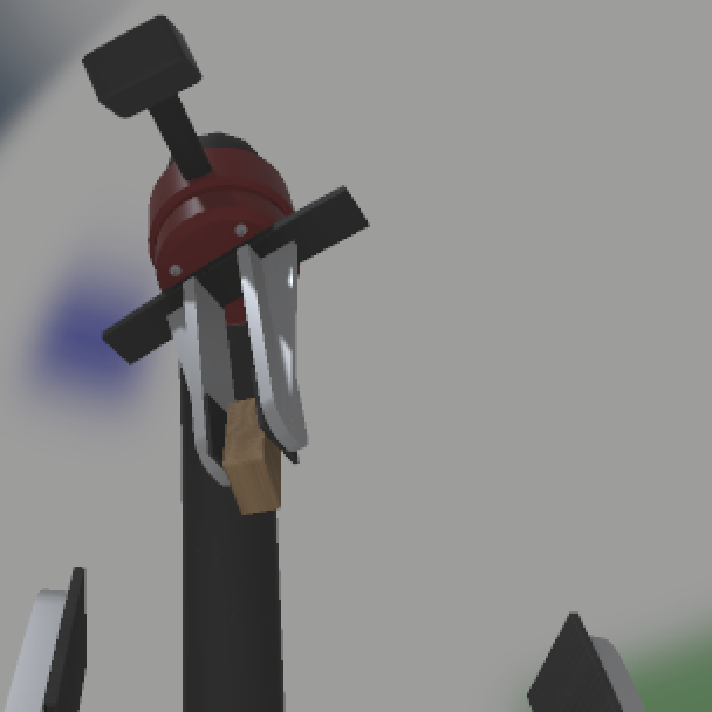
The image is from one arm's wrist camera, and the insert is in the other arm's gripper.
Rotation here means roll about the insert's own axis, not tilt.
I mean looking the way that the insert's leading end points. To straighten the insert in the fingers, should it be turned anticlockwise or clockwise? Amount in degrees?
clockwise, 18°

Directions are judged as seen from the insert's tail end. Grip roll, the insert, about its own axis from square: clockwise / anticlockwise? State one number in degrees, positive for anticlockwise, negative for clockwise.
18

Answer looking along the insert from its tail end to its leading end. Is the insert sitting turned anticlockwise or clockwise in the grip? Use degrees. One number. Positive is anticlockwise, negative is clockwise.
18
